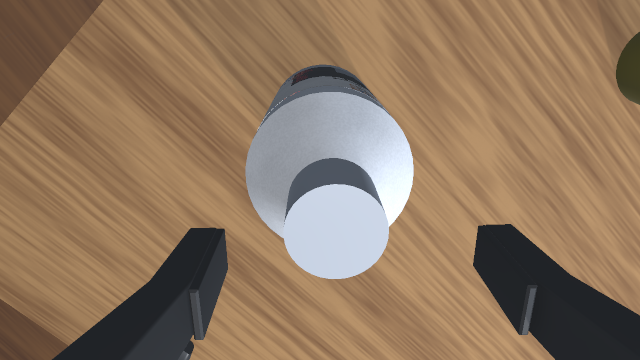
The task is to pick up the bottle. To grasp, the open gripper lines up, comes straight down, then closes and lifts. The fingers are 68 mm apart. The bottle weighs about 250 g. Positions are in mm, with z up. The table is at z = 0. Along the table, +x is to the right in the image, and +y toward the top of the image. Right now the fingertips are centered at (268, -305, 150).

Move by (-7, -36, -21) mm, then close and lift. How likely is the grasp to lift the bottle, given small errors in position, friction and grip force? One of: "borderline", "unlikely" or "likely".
unlikely
